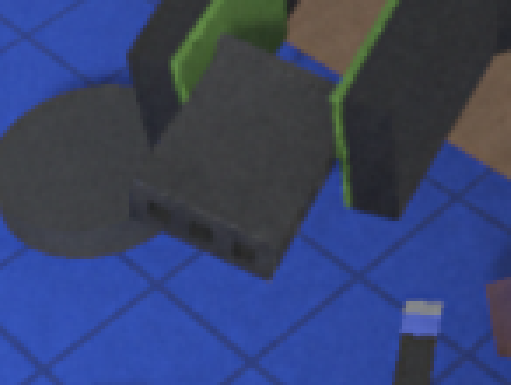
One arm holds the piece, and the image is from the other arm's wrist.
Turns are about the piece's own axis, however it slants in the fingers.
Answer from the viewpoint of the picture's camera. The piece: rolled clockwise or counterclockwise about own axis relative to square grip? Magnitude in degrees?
17° clockwise
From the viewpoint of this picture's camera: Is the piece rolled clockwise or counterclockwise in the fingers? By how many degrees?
17° clockwise
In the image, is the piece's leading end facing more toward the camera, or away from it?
toward
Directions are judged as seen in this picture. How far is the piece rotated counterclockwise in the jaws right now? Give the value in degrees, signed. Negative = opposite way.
-17
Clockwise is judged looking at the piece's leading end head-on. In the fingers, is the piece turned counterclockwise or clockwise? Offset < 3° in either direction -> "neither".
clockwise
